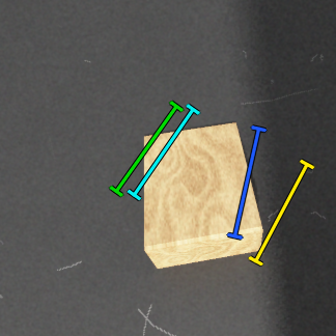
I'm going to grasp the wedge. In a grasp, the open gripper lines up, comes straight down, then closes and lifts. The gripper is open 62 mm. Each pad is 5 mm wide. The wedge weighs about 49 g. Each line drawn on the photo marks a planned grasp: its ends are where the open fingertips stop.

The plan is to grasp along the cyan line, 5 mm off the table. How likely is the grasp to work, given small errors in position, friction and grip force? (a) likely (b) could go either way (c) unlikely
c
